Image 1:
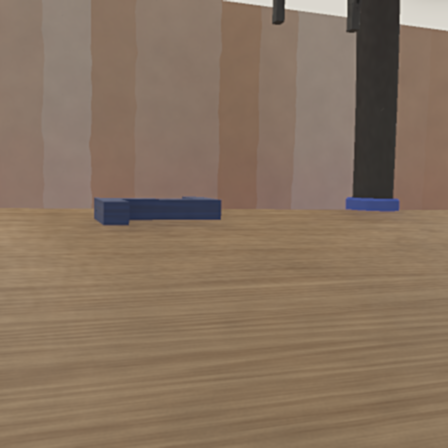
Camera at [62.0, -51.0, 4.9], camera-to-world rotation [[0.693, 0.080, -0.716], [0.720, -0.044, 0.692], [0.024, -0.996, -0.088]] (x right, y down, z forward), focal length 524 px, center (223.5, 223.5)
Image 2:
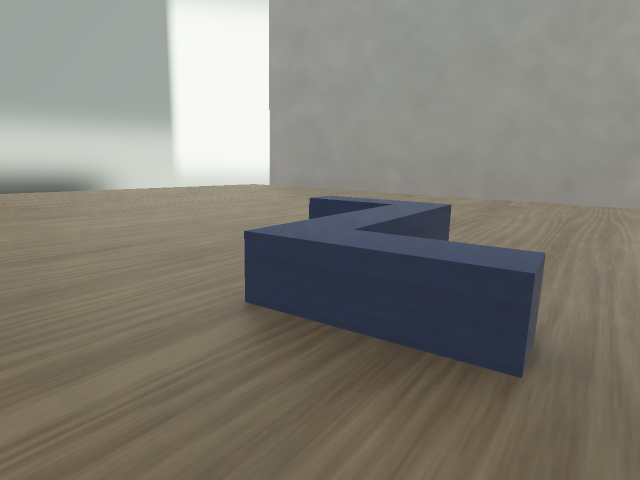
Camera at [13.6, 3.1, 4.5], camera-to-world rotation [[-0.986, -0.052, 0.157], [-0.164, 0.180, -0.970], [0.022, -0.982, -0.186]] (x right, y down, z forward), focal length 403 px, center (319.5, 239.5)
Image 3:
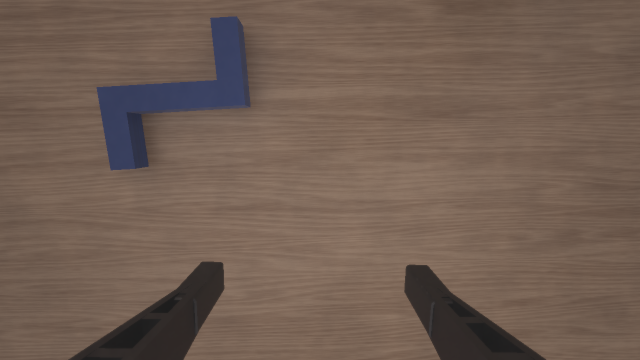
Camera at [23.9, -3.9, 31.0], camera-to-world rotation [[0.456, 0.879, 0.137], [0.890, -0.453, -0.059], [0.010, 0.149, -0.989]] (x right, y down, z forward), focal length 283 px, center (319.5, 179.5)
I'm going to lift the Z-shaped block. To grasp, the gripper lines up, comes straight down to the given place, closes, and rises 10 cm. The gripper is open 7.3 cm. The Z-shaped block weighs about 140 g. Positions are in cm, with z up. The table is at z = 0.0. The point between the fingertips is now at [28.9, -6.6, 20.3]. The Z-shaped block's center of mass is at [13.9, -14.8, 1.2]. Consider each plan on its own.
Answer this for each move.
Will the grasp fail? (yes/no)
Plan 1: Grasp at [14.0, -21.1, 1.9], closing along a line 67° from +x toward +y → no
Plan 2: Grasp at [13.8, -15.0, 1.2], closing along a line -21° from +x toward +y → no
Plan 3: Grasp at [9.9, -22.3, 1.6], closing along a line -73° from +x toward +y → yes
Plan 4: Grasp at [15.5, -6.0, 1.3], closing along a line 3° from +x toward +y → yes
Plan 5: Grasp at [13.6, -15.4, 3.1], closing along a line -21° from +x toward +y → yes
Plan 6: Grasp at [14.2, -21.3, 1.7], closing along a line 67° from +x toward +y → no
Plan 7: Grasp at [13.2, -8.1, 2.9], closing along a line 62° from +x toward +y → yes
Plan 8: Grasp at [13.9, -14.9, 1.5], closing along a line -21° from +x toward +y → no
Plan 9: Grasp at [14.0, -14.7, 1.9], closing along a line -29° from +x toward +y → no
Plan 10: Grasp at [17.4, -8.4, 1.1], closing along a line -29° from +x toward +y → yes
